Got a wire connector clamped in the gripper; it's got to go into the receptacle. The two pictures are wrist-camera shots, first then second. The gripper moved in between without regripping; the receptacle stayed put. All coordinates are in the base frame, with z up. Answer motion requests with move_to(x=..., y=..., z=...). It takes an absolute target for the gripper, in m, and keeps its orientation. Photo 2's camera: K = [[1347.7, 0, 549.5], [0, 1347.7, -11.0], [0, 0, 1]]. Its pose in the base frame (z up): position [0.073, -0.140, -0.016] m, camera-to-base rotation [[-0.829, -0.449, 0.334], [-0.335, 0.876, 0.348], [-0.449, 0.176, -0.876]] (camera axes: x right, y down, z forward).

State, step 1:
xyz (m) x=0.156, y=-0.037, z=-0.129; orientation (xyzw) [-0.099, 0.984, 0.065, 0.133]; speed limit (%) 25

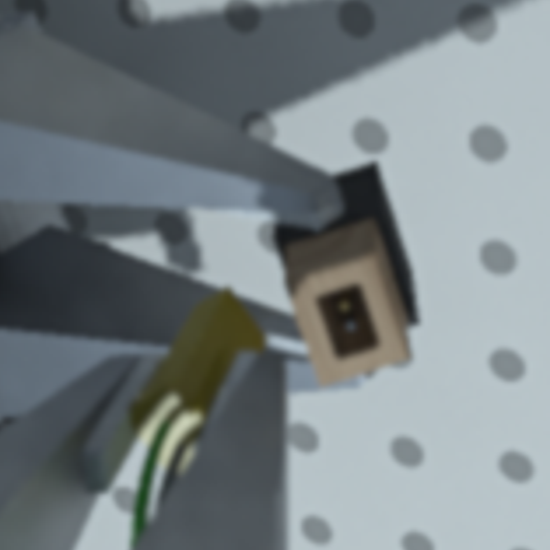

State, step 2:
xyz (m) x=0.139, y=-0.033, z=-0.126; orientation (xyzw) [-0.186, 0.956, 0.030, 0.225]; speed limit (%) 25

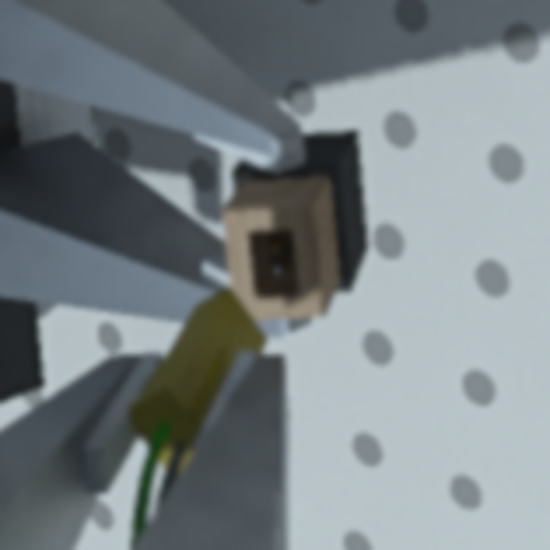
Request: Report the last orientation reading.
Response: [-0.186, 0.956, 0.030, 0.225]
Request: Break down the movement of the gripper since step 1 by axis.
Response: x=-0.017, y=0.004, z=0.003
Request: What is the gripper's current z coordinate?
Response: -0.126 m
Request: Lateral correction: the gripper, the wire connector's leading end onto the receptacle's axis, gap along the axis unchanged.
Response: move_to(x=0.138, y=-0.038, z=-0.128)
